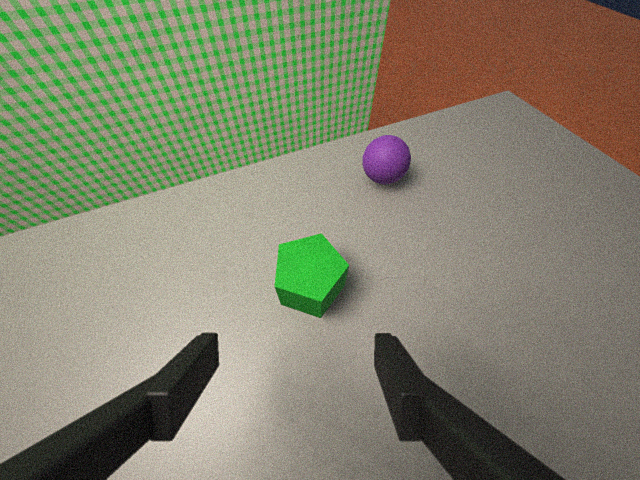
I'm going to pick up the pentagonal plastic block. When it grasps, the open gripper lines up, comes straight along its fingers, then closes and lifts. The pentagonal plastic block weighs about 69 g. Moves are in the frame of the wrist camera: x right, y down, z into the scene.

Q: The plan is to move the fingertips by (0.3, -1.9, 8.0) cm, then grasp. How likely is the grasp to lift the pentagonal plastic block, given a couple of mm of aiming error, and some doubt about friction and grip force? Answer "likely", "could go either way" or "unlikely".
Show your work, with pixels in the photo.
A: Open fingertips: (263, 280) and (356, 280)
Their height above the table: 2.4 cm
Way in: clear.
The fingers overlap it by 2.4 cm from their tips.
Width at the pads: 5.0 cm
Once gripped, the pads press on it about 20° from head-on.
Weight: about 69 g
Center of mass: (309, 275)
The pads can hold that.
Answer: likely

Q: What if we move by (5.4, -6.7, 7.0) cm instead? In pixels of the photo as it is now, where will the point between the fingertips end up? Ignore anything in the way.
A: (380, 215)

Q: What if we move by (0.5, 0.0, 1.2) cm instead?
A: (309, 340)

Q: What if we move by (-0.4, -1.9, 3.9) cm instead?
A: (295, 291)

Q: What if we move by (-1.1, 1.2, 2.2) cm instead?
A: (279, 354)
